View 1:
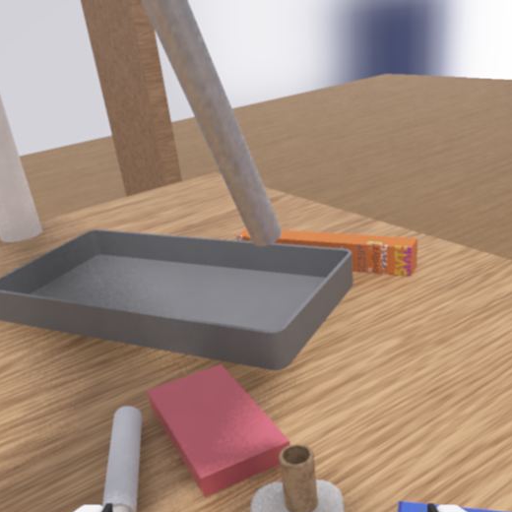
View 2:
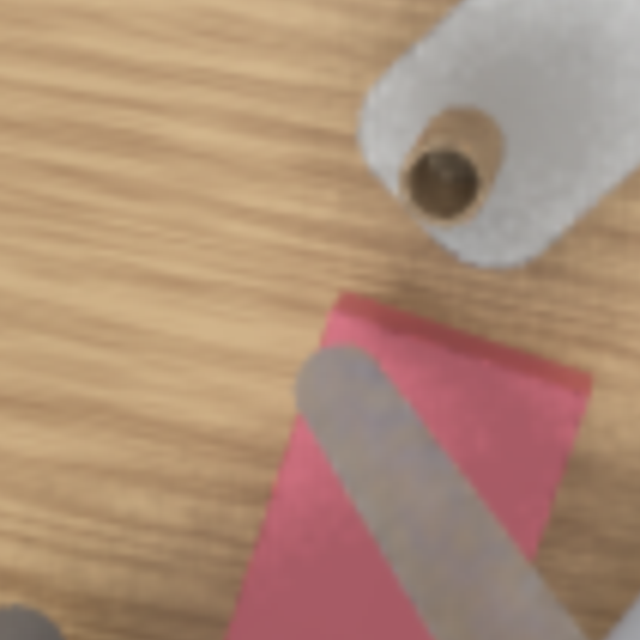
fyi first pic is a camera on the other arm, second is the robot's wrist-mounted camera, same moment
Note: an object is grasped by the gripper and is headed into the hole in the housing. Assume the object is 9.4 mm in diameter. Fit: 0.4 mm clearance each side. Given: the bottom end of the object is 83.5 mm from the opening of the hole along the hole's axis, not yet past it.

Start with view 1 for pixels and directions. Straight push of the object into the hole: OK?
Not yet. Swing the object's back end 14° right and 15° farther from the camera, pivoting on its tip. Move the object 2 mm right and 2 mm closer to the camera. Then slide it straight in.
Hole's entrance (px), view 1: (296, 454)
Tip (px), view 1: (267, 235)
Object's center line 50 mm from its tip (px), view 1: (196, 72)
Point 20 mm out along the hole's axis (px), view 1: (291, 411)
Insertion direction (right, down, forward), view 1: [0.11, 0.85, 0.52]
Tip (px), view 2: (339, 388)
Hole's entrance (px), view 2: (443, 183)
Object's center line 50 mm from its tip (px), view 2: (456, 562)
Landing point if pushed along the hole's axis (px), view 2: (440, 203)
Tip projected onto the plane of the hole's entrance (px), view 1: (291, 450)
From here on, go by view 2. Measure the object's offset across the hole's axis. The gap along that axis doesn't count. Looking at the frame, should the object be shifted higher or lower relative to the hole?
Higher
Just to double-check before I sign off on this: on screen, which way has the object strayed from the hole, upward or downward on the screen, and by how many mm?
Downward, 3 mm
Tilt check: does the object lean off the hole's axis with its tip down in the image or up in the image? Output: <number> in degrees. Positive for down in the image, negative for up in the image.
0
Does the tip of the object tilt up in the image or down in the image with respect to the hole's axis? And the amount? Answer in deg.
0°
